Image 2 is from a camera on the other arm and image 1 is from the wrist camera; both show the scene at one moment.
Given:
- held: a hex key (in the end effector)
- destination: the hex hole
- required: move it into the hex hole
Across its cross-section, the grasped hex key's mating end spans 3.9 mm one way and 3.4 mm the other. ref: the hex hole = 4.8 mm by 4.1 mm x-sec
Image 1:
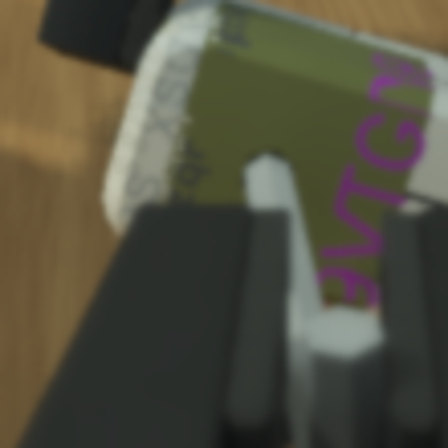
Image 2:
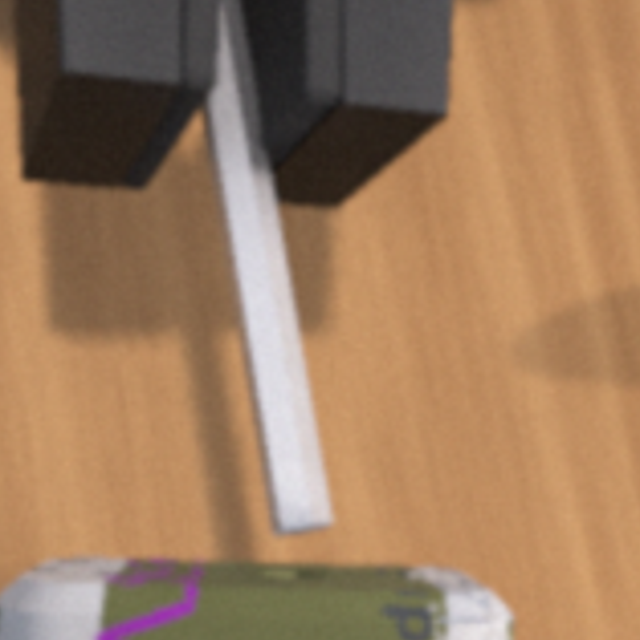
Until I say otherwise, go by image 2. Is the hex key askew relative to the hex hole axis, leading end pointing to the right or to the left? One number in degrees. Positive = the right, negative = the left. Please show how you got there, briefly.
Leading end at (302, 531)
30 mm back along its center line: (225, 90)
If it were straight, that would be at (313, 63)
The difference has a component of 88.9 px to the left
At about 15.18 px/mm, that's 88.9 / 15.18 = 5.9 mm
Its back end leans asin(5.9 / 30) = 11° that way, so its leading end points to the right
Answer: 11
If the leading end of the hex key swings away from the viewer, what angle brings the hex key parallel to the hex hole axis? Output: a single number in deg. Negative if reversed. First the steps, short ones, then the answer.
If it were straight, the hex key would be seen about 86° from end-on
It's seen about 94° from end-on
Its back end leans 94 - 86 = 8° away from the viewer, so its leading end points toward the viewer
Answer: 8
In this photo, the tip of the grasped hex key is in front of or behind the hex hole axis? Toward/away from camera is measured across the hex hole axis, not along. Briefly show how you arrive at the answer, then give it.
Image 2: leading end at (302, 531), hex hole at (296, 574)
Image 1: leading end at (267, 175), hex hole at (268, 177)
Let g be the gap along the axis, d the offset away from image 2's camera, and s the offset to the right in image 2
s ≈ 0.4 mm
In image 2 it looks 2.6 mm out along the axis: 1.0 g + 0.09 d = 2.6
In image 1 it looks -0.1 mm out along the axis: 0.31 g + 0.93 d - 0.18 s = -0.1
Solving: g = 2.7 mm, d = -0.9 mm
Answer: In front
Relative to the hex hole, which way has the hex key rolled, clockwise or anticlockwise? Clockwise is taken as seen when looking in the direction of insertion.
Anticlockwise
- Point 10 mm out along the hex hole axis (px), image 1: (263, 220)
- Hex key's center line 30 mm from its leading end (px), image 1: (319, 430)
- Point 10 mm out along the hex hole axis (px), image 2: (299, 415)
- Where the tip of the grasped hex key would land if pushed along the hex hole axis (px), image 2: (301, 575)
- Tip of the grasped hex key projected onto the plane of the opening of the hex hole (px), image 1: (268, 164)
